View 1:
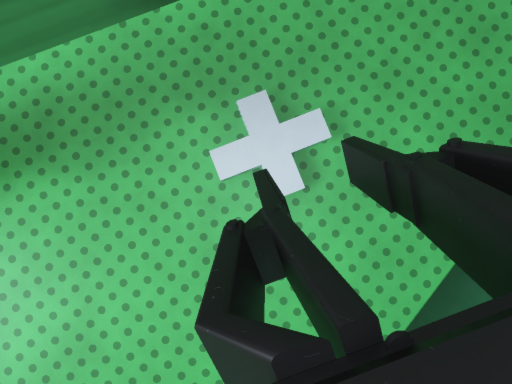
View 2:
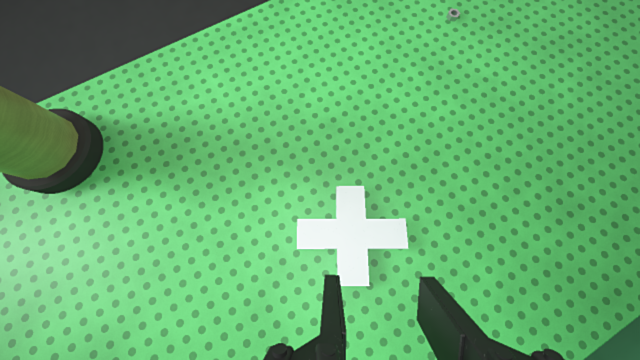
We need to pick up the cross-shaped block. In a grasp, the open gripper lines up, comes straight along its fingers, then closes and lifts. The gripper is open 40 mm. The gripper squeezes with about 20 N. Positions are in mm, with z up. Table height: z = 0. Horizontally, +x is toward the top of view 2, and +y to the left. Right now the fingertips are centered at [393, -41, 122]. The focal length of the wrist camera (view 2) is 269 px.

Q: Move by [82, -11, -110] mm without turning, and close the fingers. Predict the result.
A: A finger hits the cross-shaped block on the way in.
